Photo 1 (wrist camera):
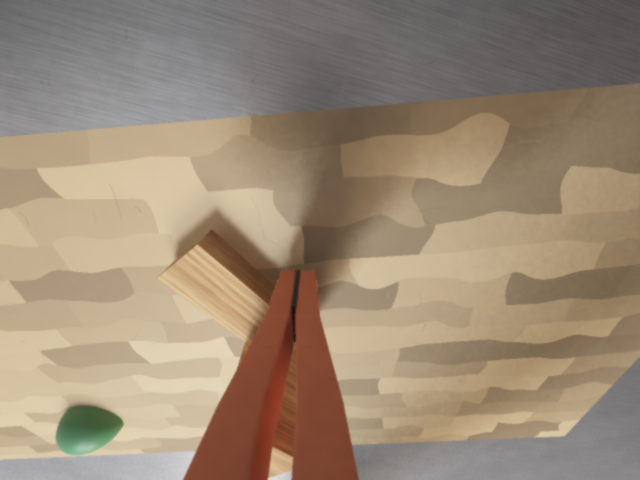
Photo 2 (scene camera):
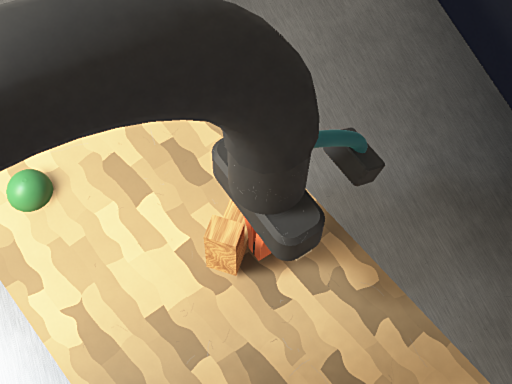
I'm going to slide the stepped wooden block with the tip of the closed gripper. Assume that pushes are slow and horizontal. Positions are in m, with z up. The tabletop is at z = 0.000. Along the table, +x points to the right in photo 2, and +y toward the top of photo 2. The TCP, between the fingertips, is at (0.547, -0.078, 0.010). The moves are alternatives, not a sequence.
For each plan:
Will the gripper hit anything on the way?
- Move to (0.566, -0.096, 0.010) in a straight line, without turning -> No
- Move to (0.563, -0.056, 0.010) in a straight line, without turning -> No
